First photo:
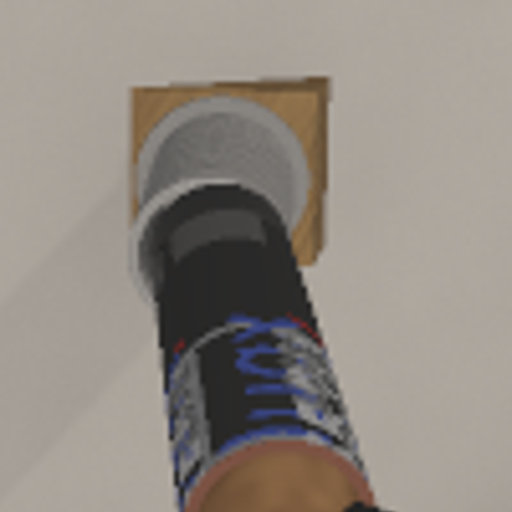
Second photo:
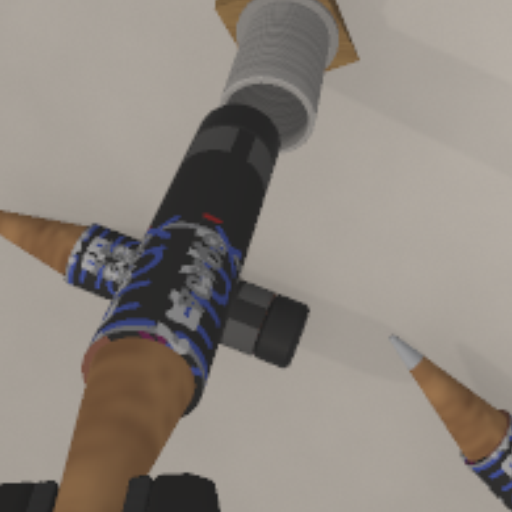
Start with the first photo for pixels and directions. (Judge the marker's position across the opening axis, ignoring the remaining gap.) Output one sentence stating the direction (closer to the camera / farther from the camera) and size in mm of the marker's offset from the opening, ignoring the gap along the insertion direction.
The marker is 3.8 mm closer to the camera.

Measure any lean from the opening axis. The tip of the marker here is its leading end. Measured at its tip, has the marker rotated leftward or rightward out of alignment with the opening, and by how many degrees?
Leftward, 8°

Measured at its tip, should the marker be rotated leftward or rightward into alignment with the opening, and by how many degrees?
Rightward, 8°
